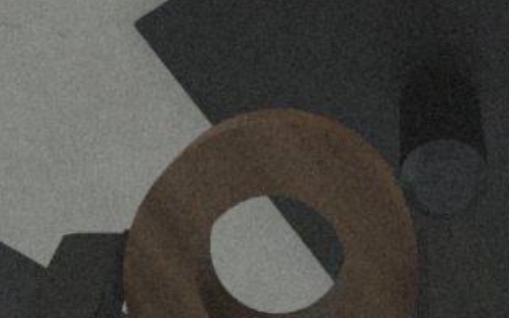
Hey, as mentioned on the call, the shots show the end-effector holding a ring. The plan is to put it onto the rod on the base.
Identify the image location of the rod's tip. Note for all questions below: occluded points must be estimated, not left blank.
(444, 186)
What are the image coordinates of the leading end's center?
(278, 243)
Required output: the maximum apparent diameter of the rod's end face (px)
60
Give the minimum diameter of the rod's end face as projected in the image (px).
54
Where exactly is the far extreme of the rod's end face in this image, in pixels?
(443, 213)
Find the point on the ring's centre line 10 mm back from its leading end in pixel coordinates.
(274, 259)
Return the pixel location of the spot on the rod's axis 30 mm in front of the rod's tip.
(452, 314)
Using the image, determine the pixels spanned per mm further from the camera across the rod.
6.8
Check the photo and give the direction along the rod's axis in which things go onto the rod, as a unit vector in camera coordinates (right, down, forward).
[0.00, -0.26, 0.96]
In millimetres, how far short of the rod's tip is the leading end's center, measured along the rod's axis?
28 mm
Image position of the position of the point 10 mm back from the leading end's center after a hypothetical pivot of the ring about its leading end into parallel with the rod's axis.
(271, 291)
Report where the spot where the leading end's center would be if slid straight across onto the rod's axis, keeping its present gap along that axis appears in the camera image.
(452, 302)
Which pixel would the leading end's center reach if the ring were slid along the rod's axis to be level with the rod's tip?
(293, 134)
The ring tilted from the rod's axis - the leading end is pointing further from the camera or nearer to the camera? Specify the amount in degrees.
21° further
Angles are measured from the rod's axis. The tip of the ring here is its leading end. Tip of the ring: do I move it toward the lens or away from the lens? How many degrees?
Toward the lens, 21°
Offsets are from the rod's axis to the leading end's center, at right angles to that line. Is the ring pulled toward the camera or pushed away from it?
pulled
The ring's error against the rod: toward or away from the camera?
Toward
